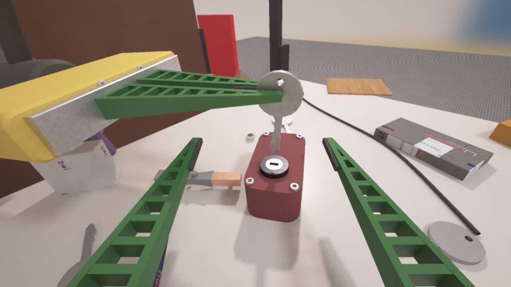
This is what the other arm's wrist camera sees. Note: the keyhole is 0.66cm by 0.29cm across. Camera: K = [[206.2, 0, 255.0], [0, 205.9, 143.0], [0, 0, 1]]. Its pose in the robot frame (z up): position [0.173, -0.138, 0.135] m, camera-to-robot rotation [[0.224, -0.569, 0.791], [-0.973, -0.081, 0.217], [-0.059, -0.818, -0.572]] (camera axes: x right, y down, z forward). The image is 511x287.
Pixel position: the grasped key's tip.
(274,153)
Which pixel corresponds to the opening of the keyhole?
(274,164)
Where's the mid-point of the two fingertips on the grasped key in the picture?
(283,92)
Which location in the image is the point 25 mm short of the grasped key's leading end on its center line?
(276,122)
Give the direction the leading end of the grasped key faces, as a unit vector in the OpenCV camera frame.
[-0.02, 0.81, 0.59]
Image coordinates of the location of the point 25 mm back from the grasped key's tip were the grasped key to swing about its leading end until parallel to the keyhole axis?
(273,121)
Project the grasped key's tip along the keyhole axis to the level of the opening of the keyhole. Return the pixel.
(274,164)
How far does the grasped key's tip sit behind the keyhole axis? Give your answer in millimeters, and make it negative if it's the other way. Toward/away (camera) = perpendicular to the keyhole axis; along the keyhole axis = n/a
-0.1
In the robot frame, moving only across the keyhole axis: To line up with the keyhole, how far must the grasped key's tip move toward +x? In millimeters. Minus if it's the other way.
+0.1
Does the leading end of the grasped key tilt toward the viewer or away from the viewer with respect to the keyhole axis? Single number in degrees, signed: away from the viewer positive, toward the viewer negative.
+1
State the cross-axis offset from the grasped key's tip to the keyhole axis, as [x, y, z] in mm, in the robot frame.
[0.1, 0.0, 0.0]
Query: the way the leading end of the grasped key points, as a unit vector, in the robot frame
[0.00, 0.08, -1.00]
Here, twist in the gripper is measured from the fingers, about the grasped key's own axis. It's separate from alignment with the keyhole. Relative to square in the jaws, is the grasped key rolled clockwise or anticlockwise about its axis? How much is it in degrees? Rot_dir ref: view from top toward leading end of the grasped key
Unclear from this view: probably between 31° clockwise and 10° anticlockwise. I'd look again from closer, or from another side.
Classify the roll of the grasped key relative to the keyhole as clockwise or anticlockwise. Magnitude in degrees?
Hard to tell from this view: probably between 18° clockwise and 23° anticlockwise. I'd look again from closer, or from another side.
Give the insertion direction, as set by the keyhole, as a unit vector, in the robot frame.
[0.00, 0.00, -1.00]
